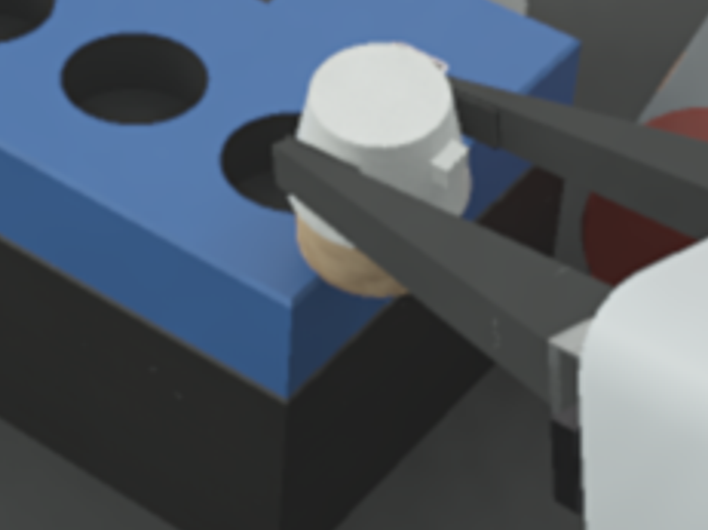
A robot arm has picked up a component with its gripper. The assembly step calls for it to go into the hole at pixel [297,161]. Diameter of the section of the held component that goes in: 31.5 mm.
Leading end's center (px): (377, 236)
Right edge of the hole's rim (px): (375, 167)
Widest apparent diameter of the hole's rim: 156 px
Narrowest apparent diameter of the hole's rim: 102 px
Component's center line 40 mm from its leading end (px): (379, 95)
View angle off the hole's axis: 49°
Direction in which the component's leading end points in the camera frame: [0.07, 0.73, 0.68]
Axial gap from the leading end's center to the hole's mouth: 6.3 mm
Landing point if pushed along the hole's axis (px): (375, 259)
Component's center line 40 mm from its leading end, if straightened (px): (391, 76)
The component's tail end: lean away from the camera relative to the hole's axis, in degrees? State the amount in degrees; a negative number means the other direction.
-8
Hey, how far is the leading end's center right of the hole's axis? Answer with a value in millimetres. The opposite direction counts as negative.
17.1
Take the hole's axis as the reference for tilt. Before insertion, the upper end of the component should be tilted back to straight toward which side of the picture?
Right
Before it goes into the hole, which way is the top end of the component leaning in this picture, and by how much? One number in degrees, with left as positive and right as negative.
3°
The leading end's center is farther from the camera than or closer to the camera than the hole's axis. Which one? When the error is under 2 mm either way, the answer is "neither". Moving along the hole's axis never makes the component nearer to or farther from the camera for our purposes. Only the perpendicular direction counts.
Closer
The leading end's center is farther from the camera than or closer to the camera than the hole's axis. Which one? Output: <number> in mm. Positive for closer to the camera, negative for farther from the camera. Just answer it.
27.5
